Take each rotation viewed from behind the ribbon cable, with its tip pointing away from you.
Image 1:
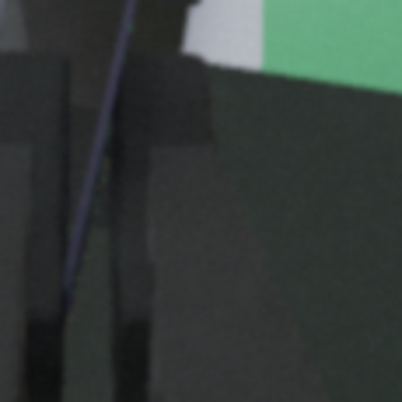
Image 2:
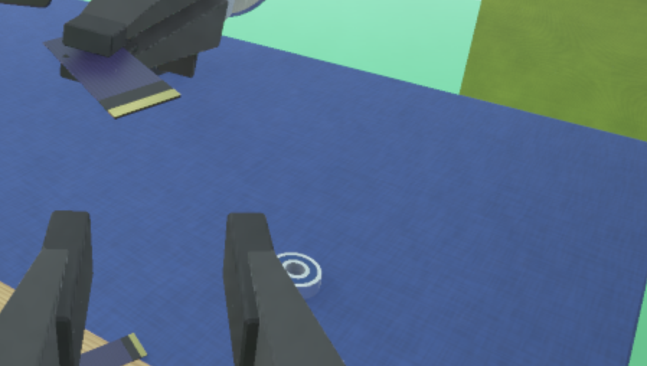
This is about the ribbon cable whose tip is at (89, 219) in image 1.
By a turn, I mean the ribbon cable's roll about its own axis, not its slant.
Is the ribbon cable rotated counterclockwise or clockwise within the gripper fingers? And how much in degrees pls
Clockwise, 13°
